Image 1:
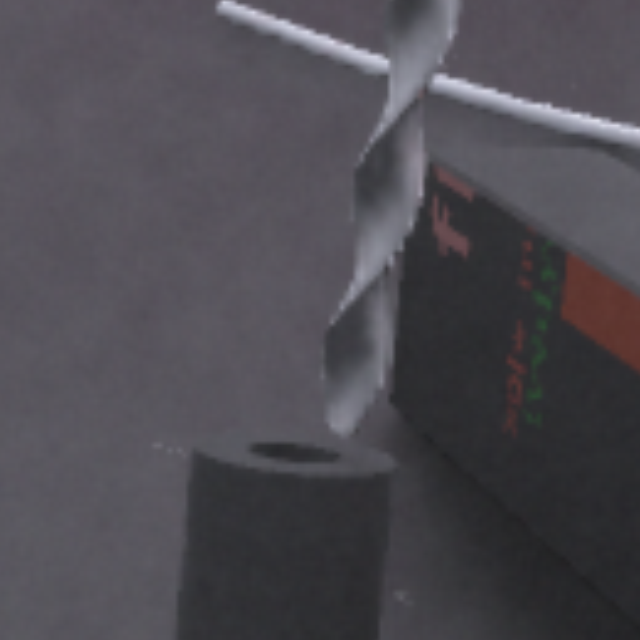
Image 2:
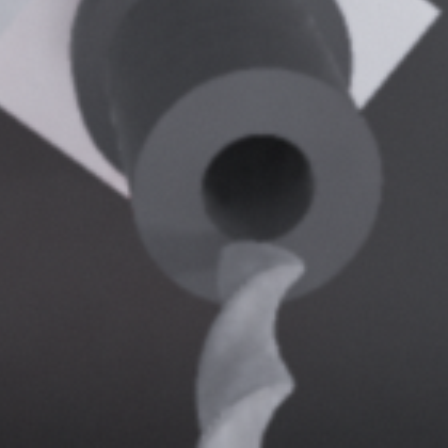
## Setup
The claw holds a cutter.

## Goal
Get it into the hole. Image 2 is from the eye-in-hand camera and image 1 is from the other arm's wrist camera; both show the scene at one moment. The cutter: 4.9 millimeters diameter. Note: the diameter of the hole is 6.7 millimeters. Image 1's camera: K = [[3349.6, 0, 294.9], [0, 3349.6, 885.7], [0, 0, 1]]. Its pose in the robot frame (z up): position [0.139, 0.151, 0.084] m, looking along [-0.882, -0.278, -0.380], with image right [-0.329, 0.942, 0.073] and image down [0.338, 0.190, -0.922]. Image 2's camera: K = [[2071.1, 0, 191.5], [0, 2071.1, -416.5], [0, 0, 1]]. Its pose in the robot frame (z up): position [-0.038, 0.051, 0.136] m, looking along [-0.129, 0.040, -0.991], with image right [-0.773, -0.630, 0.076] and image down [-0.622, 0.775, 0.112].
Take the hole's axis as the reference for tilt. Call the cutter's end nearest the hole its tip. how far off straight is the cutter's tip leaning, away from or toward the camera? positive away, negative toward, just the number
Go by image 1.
+12°
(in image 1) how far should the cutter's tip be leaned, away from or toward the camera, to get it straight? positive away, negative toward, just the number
-12°
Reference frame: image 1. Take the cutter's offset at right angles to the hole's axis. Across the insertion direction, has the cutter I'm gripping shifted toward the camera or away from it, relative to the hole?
It has shifted away from the camera.
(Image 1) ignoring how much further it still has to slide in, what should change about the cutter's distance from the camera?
make it closer
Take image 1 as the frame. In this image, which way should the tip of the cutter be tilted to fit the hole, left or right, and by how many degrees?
Right, 5 degrees
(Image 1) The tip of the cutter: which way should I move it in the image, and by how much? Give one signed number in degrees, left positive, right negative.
-5°
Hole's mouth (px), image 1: (294, 452)
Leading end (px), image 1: (341, 422)
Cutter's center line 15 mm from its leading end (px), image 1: (381, 220)
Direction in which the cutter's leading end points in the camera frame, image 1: [-0.17, 0.84, 0.51]
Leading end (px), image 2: (261, 261)
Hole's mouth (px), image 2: (258, 188)
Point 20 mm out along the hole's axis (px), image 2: (326, 373)
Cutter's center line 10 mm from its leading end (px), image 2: (249, 353)
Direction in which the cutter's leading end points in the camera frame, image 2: [0.10, -0.15, 0.98]
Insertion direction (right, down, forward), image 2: [-0.13, -0.16, 0.98]
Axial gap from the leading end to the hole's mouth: 2.3 mm
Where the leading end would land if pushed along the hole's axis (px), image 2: (254, 242)
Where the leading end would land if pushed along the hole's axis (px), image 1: (338, 454)
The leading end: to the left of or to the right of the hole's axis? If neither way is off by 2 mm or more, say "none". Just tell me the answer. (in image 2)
none
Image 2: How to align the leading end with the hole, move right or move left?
Right
